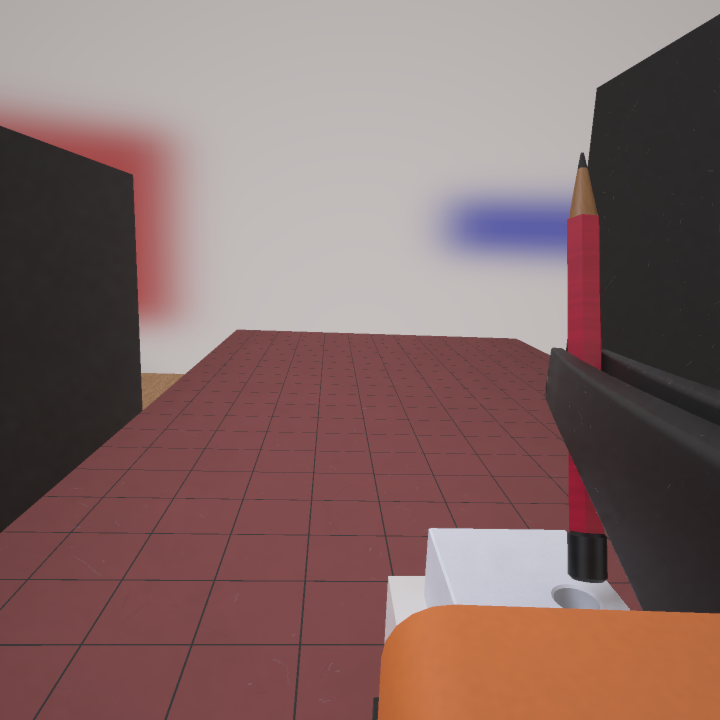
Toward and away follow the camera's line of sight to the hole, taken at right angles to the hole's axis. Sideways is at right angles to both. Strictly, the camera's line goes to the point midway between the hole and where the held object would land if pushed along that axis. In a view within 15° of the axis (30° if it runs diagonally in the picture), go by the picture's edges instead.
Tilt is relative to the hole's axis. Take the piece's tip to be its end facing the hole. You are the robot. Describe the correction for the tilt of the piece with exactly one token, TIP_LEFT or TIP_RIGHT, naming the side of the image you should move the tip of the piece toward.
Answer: TIP_LEFT
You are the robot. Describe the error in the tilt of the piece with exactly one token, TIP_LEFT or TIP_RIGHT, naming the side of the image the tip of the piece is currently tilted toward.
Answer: TIP_RIGHT
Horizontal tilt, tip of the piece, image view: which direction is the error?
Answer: Right
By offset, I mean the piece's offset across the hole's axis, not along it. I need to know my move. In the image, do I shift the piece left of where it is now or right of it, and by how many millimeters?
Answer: Left of it, 1.9 mm
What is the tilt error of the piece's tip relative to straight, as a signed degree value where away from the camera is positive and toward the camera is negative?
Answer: -20°
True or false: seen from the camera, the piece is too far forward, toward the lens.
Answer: True
